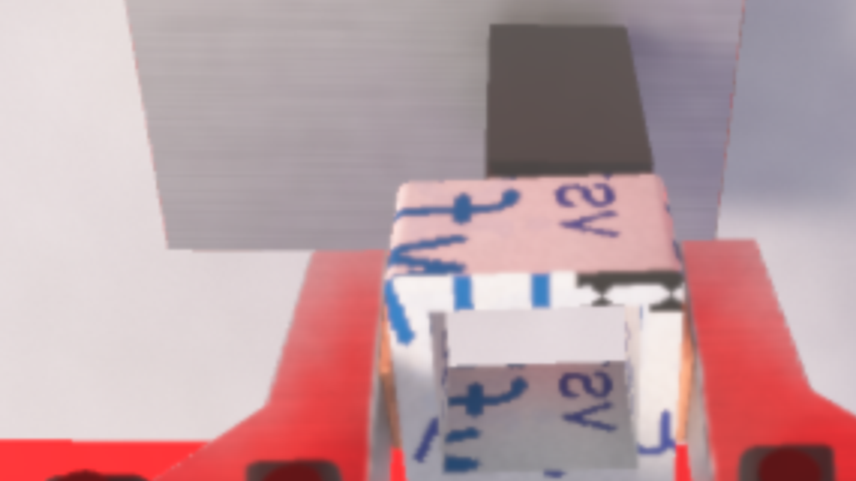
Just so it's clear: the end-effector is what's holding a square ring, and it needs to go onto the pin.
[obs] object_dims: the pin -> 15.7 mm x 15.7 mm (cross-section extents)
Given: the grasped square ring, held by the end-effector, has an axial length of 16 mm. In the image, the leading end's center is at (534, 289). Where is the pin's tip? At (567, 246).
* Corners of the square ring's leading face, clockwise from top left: (397, 180), (664, 172), (656, 386), (419, 393)
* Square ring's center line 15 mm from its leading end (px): (537, 385)
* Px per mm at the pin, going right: 10.6
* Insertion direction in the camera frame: [-0.02, -0.60, 0.80]
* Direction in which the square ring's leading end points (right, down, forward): [-0.02, -0.60, 0.80]
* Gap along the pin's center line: 3.7 mm
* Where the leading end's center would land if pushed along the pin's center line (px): (534, 269)
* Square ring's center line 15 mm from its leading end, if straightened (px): (537, 385)

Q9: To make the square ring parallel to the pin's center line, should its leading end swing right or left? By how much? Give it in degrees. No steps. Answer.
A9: 0°

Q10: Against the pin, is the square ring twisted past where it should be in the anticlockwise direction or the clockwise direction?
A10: anticlockwise

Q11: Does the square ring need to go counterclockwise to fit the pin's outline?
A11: No

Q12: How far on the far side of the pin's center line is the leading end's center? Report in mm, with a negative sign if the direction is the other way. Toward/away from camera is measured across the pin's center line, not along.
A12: 2.3

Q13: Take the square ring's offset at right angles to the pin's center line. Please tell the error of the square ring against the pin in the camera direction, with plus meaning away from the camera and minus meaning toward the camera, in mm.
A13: +2.3 mm
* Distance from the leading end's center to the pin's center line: 4.0 mm
